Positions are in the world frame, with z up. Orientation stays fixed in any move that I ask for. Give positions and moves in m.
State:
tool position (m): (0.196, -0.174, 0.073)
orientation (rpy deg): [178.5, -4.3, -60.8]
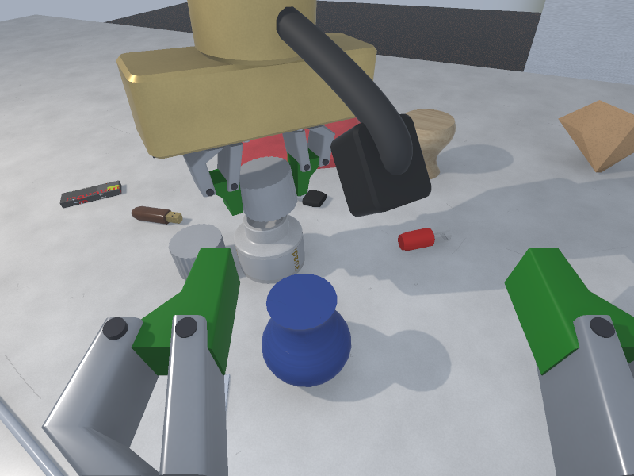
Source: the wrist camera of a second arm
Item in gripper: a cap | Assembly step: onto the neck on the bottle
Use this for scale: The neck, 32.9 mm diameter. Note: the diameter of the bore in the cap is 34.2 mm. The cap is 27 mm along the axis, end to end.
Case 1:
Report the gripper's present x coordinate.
0.196
